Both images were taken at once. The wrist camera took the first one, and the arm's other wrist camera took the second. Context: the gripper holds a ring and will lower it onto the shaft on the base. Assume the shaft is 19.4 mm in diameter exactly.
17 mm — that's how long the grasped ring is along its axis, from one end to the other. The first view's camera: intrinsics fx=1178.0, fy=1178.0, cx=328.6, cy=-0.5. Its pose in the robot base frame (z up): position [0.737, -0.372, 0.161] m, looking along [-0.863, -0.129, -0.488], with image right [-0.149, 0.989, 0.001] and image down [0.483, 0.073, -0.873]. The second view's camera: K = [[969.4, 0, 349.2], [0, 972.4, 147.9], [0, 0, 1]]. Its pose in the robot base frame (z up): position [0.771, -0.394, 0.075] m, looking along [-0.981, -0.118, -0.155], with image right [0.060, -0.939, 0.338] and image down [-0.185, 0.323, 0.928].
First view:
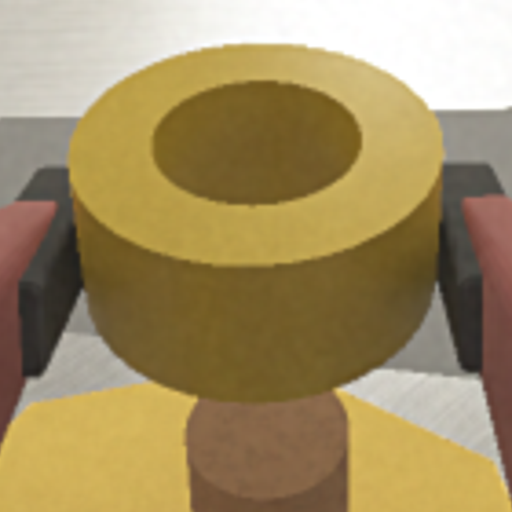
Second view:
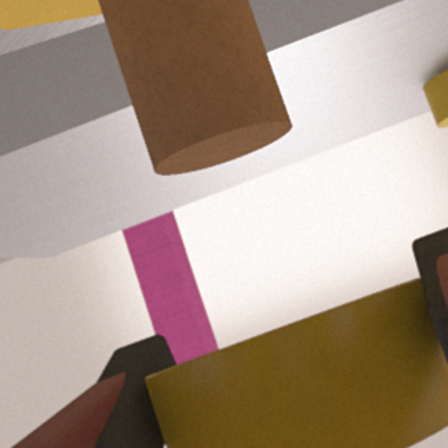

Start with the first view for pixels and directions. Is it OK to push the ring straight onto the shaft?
Yes. It's lined up and straight, so slide it straight on.
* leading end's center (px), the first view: (261, 269)
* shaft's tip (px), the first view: (267, 428)
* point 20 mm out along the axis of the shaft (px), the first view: (263, 302)
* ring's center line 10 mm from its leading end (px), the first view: (259, 195)
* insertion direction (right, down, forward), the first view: [0.00, 0.87, 0.49]
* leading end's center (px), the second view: (285, 326)
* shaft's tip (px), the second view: (224, 149)
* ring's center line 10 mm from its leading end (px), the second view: (310, 400)
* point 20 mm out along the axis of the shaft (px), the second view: (273, 291)
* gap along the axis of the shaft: 25 mm
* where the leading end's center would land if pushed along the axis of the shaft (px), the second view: (224, 149)
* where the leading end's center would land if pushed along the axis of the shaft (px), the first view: (267, 428)
